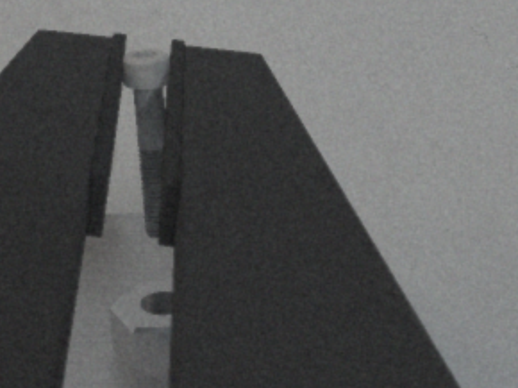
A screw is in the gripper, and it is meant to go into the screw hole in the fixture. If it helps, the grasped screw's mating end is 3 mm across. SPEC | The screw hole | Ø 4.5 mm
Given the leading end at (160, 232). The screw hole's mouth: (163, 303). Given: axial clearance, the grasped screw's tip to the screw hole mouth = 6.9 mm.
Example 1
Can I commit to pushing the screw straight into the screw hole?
Yes. It's lined up and straight, so slide it straight in.

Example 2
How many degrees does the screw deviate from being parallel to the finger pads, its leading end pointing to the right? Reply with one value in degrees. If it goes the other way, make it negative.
+10

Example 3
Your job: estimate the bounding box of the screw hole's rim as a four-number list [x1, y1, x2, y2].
[140, 291, 185, 315]

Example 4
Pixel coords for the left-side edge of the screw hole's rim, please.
(140, 304)

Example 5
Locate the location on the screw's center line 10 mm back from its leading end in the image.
(151, 133)

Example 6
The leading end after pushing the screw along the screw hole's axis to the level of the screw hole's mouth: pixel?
(165, 300)

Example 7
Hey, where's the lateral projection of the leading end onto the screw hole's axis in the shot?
(157, 234)

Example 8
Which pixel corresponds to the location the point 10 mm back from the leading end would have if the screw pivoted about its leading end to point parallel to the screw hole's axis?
(152, 133)
